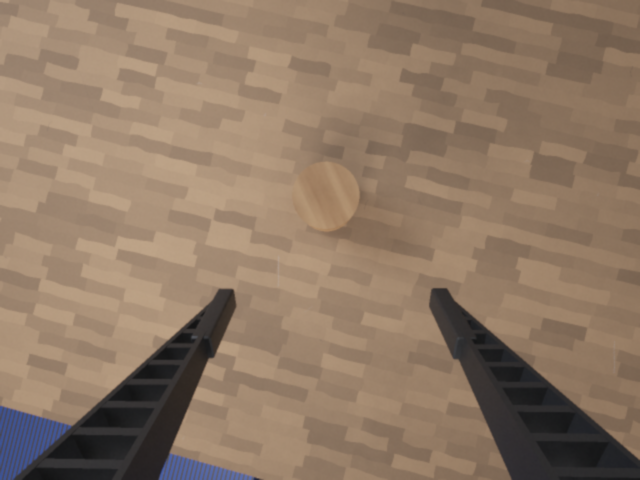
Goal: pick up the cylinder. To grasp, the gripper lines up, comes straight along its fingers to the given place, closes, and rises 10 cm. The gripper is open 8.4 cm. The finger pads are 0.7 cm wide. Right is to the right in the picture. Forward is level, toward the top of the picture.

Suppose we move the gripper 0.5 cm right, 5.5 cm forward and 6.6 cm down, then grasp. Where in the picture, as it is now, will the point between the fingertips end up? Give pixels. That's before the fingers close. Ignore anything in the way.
(339, 194)

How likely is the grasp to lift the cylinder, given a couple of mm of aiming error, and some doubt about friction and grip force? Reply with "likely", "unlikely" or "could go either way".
likely

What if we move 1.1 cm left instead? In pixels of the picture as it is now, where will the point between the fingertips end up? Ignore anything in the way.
(305, 297)

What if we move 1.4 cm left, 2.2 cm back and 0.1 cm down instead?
(299, 347)

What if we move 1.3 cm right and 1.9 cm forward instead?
(360, 252)

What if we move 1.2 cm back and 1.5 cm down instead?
(331, 317)

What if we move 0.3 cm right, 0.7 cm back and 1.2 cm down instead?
(338, 308)

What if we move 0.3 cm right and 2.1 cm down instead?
(337, 290)

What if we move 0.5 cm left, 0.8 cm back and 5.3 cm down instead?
(323, 295)

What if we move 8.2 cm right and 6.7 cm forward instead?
(523, 141)
